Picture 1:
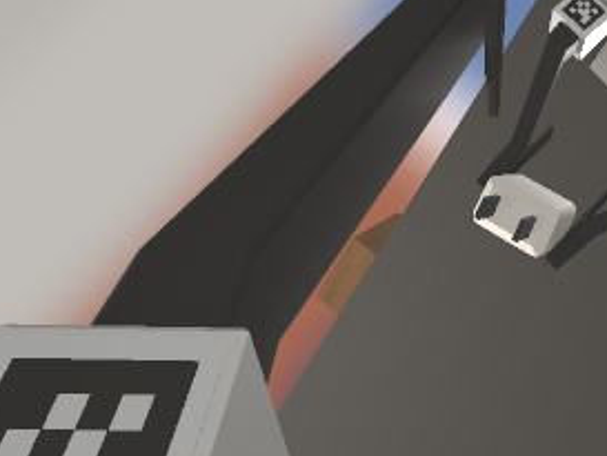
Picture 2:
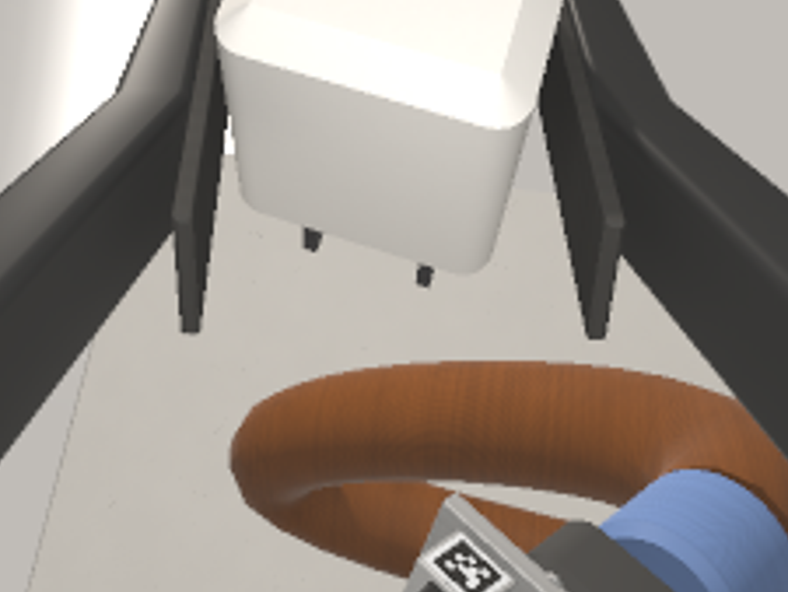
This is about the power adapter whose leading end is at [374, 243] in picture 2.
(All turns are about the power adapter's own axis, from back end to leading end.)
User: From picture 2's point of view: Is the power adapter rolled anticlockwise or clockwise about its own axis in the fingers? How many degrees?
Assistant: 18° clockwise

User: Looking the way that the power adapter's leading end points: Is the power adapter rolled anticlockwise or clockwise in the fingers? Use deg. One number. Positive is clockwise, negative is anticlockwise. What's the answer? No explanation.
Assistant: +18
